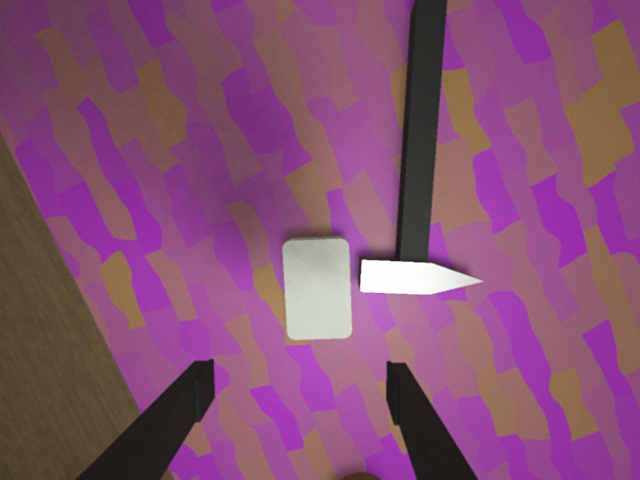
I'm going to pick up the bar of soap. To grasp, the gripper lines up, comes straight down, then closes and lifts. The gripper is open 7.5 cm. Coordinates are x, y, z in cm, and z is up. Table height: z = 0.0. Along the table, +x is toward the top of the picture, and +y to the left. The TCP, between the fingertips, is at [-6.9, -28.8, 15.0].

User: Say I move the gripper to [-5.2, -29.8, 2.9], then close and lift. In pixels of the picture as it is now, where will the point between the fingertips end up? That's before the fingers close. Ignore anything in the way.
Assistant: [324, 278]

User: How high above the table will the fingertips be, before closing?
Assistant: 2.9 cm

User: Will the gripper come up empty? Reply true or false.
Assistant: true

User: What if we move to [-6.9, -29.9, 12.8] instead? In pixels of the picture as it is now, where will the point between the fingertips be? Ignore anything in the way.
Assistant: [325, 354]

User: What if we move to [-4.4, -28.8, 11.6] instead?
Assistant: [305, 300]

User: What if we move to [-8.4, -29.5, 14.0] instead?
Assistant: [315, 397]

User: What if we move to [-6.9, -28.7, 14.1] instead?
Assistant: [297, 368]
